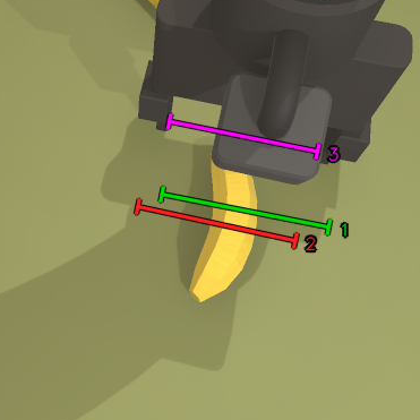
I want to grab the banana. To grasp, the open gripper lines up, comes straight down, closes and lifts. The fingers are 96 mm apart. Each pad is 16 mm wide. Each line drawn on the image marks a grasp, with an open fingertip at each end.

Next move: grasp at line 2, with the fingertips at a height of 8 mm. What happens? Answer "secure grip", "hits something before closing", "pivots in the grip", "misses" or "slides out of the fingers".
secure grip
